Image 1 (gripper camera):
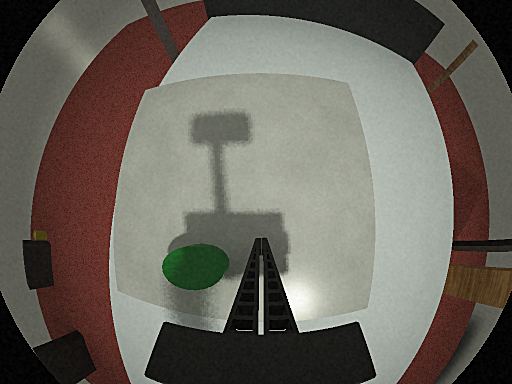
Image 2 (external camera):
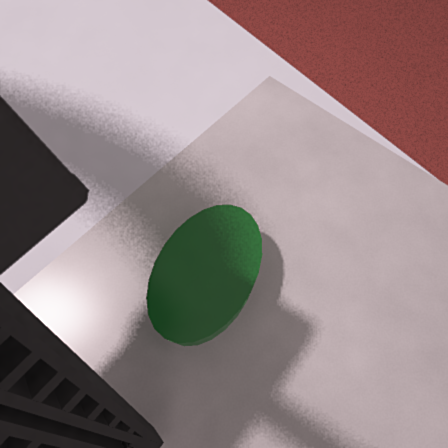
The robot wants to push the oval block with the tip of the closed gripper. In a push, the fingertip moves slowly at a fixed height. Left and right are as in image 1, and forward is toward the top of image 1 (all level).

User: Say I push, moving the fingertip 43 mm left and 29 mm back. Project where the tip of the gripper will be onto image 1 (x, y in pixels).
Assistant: (221, 266)

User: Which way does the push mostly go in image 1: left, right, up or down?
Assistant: left

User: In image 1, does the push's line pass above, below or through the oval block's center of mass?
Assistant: Below it

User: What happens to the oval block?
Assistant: It slides, and turns clockwise by about 15° (seen from above).
